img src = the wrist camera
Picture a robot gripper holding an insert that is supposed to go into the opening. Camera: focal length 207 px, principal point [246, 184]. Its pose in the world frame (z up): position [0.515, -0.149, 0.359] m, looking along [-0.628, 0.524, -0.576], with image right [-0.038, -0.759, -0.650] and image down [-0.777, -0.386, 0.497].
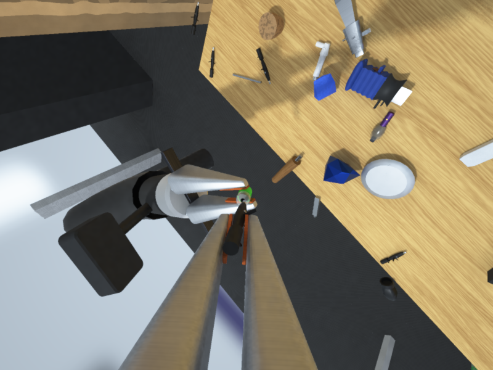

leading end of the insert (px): [244, 201]
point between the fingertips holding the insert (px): [238, 216]
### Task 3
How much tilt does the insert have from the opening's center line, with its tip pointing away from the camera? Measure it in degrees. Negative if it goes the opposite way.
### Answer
0
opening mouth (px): [242, 200]
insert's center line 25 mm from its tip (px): [240, 215]
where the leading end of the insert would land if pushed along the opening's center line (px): [245, 200]
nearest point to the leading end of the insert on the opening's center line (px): [242, 201]
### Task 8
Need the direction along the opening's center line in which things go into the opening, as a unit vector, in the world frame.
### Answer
[-0.37, 0.53, -0.76]
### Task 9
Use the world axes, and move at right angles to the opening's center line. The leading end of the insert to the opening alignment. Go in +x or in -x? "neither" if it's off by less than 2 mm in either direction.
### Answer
neither
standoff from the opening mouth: 2 mm
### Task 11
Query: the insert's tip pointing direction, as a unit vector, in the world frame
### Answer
[-0.37, 0.53, -0.76]
